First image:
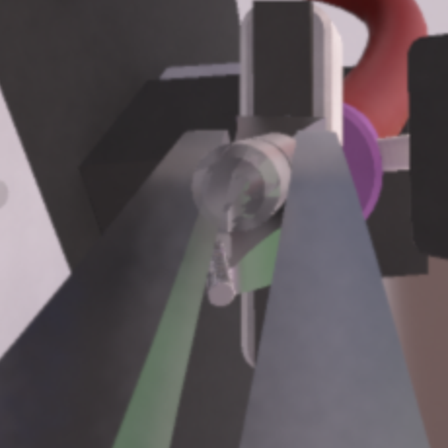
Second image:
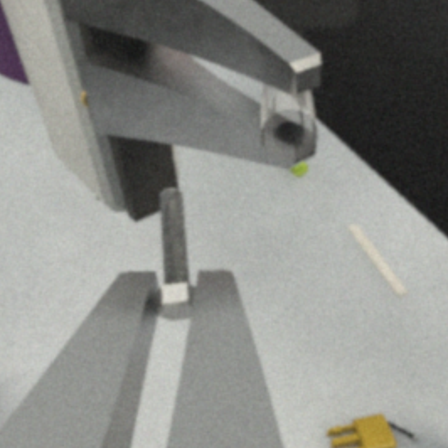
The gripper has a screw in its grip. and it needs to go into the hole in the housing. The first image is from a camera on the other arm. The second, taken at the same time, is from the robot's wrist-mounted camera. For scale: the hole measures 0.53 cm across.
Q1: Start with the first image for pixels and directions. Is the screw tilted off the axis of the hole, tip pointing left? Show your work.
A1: Tip at (221, 294)
10 mm back along its center line: (216, 267)
If it were straight, that would be at (237, 274)
The difference has a component of 20.0 px left
At about 5.93 px/mm, that's 20.0 / 5.93 = 3.4 mm
Its back end leans asin(3.4 / 10) = 20° that way, so its tip points right
Final answer: no
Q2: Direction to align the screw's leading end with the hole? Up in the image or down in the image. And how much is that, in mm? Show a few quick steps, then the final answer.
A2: Tip at (221, 294), hole at (275, 165)
Gap along the axis ≈ 3.2 mm
Pushed straight in, it lands at (215, 301)
Its miss has a component of 136.6 px down in the image
Scale that way ≈ 6.86 px/mm
Offset = 136.6 / 6.86 = 19.9 mm
Final answer: 19.9 mm up
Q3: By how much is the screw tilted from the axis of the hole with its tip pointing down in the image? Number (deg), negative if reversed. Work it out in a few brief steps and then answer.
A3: Tip at (221, 294)
10 mm back along its center line: (216, 267)
If it were straight, that would be at (237, 274)
The difference has a component of 8.1 px up in the image
At about 5.9 px/mm, that's 8.1 / 5.9 = 1.4 mm
Its back end leans asin(1.4 / 10) = 8° that way, so its tip points down in the image
Final answer: 8
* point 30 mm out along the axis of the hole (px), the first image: (302, 150)
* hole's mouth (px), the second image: (289, 136)
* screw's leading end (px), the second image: (171, 195)
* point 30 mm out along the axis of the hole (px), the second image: (298, 261)
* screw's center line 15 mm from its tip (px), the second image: (176, 273)
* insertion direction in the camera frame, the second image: [0.01, -0.67, 0.75]
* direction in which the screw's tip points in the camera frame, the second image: [-0.14, -0.87, 0.47]
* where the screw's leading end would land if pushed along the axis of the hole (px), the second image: (174, 184)
